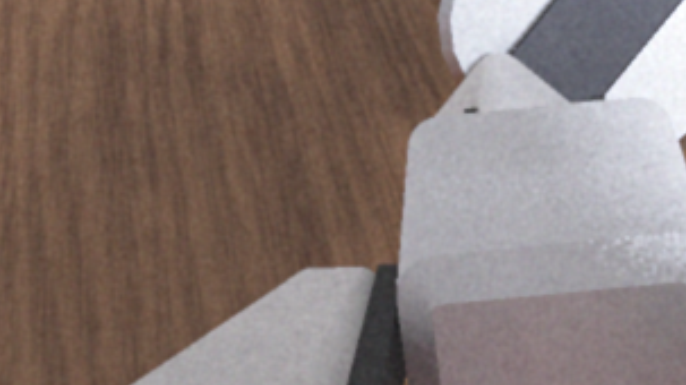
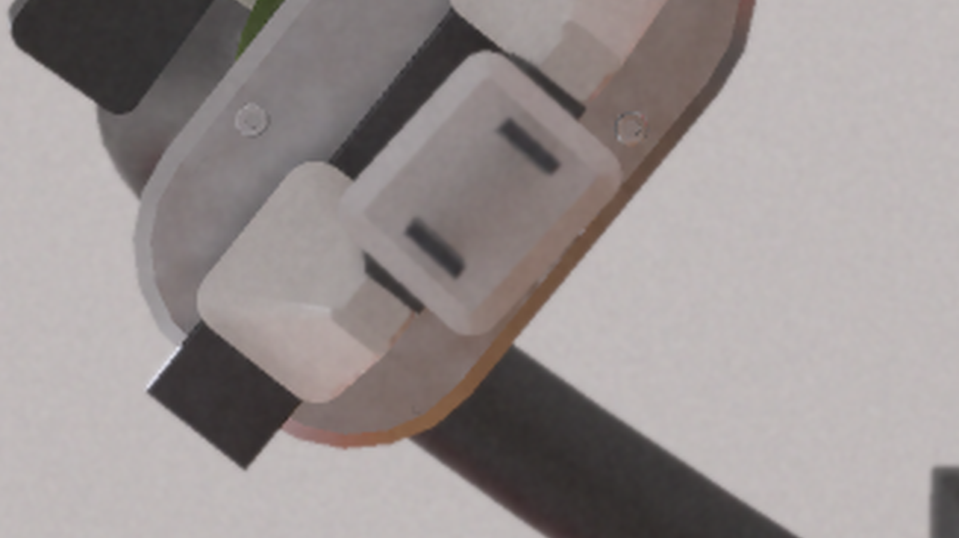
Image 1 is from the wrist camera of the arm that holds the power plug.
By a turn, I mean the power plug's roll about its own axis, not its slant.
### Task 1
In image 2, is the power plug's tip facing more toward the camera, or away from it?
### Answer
Toward
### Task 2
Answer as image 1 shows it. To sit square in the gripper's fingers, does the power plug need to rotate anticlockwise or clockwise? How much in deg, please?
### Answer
3 degrees clockwise
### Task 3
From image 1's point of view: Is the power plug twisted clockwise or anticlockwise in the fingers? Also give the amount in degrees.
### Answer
3 degrees anticlockwise
